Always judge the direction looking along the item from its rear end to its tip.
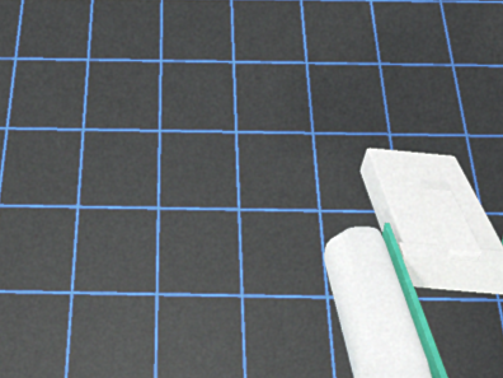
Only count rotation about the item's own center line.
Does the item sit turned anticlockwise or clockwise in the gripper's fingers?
clockwise

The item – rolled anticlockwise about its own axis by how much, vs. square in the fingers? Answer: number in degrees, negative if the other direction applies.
-7
